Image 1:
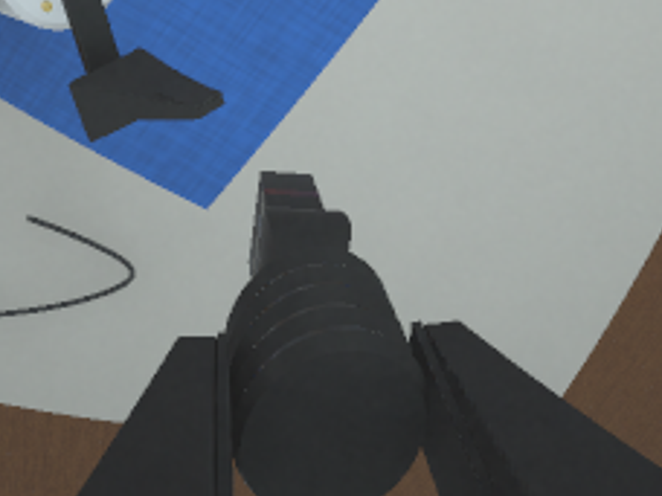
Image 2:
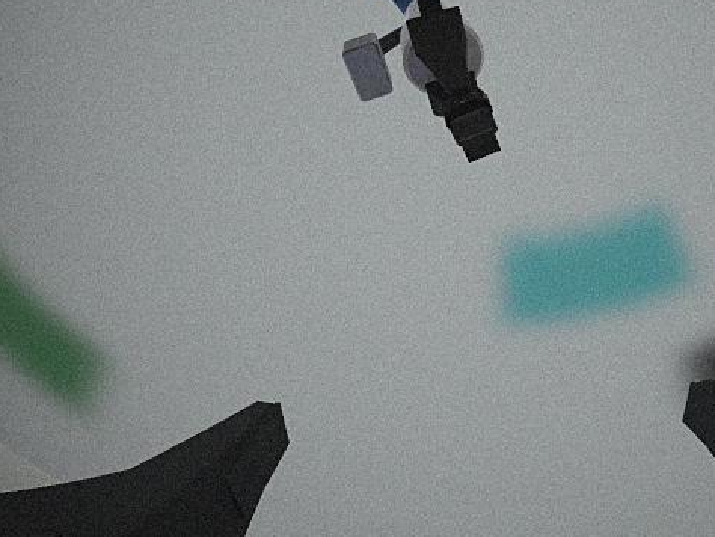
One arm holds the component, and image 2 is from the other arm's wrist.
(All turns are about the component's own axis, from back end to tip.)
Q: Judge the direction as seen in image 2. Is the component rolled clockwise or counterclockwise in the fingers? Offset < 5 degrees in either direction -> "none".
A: counterclockwise
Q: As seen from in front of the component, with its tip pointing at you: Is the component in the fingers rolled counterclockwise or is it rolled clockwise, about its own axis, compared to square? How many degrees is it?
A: counterclockwise, 7 degrees
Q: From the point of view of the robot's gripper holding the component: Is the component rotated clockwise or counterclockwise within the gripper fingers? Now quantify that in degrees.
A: clockwise, 7 degrees
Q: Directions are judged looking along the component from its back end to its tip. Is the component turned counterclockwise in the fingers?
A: no
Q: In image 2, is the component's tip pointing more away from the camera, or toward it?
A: toward
